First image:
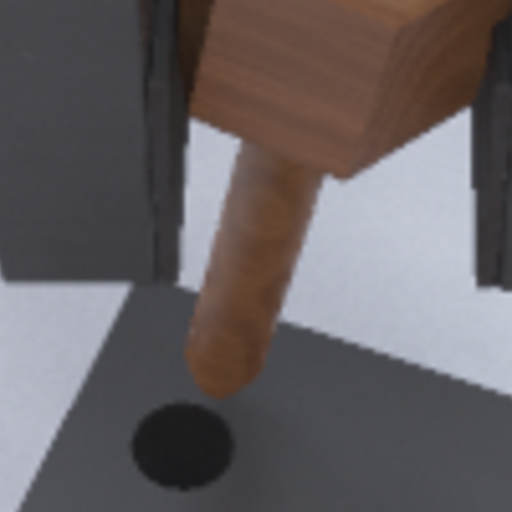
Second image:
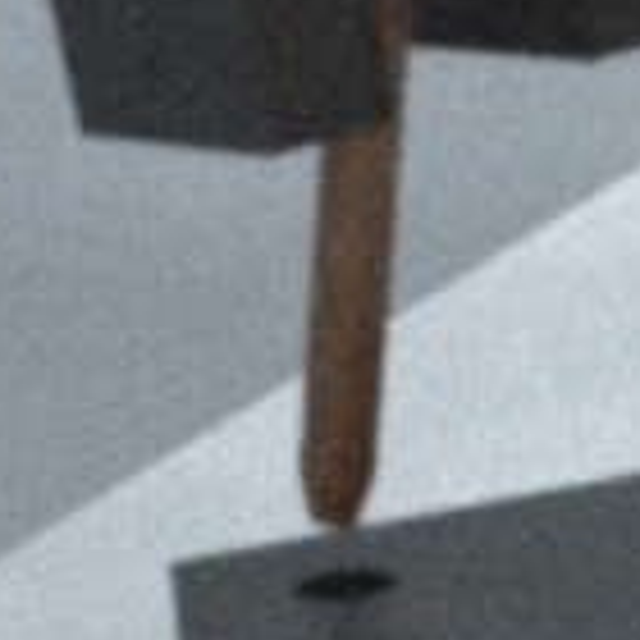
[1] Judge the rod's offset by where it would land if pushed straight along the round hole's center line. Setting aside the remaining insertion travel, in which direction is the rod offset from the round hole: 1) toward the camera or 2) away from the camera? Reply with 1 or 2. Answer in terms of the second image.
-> 2

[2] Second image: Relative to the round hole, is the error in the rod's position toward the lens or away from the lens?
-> Away from the lens

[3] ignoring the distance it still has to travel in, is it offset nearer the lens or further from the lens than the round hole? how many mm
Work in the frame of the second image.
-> further from the lens, 4.7 mm

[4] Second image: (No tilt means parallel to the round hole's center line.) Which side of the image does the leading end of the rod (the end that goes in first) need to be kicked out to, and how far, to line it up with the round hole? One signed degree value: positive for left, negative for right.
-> -9.3°
